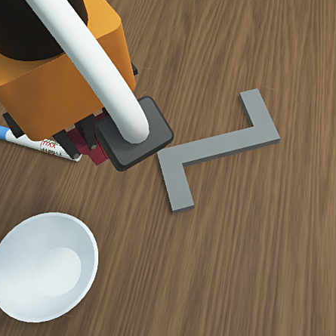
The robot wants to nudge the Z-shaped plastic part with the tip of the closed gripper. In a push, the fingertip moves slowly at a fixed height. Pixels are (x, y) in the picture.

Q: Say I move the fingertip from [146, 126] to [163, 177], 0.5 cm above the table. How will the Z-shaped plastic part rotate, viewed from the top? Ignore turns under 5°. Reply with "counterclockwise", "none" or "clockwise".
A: counterclockwise
